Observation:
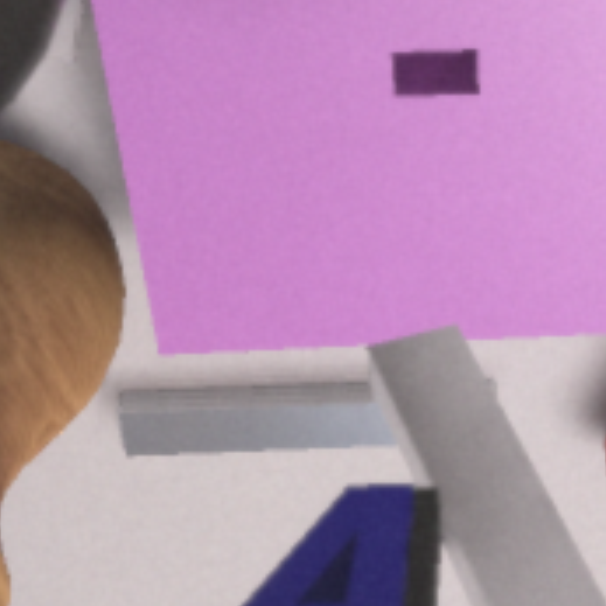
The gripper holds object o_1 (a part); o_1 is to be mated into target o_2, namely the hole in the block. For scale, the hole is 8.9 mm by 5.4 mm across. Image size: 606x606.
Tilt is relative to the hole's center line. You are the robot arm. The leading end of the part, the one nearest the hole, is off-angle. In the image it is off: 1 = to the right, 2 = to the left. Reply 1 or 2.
2

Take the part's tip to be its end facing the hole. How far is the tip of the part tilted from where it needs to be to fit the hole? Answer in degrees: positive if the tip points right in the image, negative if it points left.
-18°

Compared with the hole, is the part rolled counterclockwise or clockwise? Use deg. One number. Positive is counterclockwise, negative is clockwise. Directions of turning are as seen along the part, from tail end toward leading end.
0

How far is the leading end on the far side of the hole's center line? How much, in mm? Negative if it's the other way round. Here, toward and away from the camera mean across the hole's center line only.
1

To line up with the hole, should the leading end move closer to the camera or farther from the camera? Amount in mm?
1 mm closer

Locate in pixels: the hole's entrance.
(435, 73)

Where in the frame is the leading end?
(411, 350)

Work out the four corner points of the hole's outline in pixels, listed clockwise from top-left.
(391, 52), (477, 49), (479, 93), (394, 97)

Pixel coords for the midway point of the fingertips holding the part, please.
(554, 510)

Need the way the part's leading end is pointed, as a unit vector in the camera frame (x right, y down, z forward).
[-0.39, -0.58, 0.72]

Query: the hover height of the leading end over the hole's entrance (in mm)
43

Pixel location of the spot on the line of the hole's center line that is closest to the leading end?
(444, 340)

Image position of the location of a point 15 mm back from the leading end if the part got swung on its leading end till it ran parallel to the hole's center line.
(412, 478)

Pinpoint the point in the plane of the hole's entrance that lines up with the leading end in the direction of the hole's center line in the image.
(409, 81)

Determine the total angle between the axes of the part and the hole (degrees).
18
